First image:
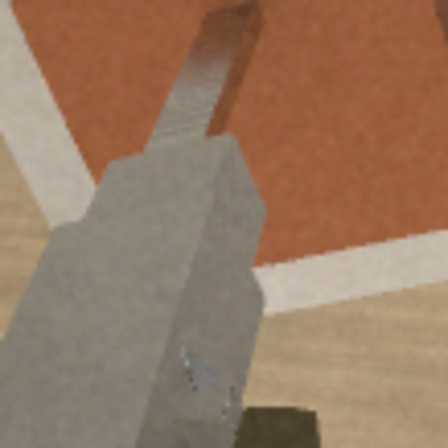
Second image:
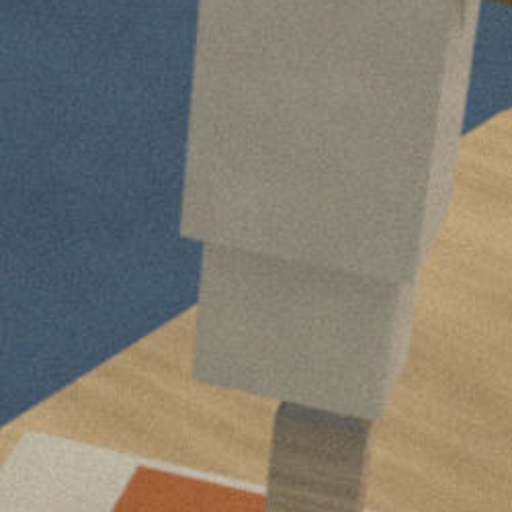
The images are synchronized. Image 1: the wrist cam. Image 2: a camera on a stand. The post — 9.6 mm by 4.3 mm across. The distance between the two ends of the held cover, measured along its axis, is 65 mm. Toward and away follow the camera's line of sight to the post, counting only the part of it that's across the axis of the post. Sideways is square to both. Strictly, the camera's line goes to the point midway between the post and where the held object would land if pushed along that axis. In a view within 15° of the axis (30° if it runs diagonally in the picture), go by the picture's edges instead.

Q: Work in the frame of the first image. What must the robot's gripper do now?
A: Move the held cover 3 mm left and 2 mm away from the camera. Then guide it straight on.
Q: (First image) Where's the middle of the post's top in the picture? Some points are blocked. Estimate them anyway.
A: (171, 175)
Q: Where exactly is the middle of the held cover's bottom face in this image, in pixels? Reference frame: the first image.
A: (187, 187)
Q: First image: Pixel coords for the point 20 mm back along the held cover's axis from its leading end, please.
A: (155, 277)
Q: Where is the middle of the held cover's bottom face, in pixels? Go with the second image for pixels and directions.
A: (300, 367)
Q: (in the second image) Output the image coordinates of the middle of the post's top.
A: (326, 405)
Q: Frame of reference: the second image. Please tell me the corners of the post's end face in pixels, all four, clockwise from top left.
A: (293, 392), (365, 408), (360, 419), (288, 403)
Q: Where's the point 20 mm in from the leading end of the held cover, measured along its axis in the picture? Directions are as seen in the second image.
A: (321, 192)
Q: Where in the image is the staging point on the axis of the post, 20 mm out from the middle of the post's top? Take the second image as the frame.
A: (348, 232)
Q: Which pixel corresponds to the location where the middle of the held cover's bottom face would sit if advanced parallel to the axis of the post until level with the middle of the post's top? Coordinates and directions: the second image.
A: (297, 396)
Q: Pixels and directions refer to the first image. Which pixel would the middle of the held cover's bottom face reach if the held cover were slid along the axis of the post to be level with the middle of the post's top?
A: (192, 173)
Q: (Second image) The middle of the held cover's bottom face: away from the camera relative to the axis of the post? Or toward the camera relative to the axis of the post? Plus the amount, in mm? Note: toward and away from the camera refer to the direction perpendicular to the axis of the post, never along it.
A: 1 mm away
